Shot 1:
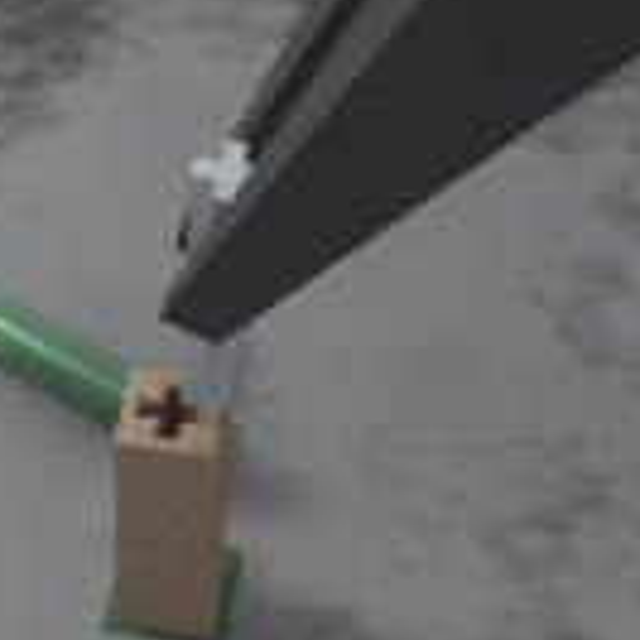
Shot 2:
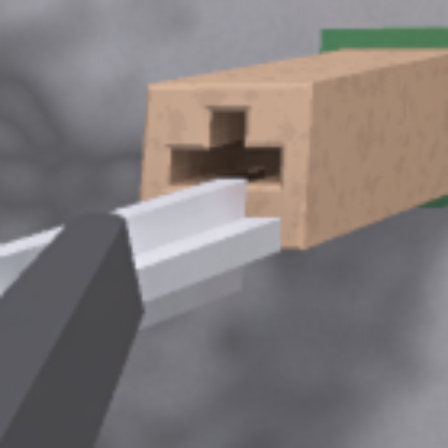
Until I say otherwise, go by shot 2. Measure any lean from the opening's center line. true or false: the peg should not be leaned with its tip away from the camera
false
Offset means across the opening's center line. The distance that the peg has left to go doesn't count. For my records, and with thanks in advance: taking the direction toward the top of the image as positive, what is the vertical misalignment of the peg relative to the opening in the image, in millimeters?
-6 mm
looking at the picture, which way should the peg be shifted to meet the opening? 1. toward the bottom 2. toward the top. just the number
2
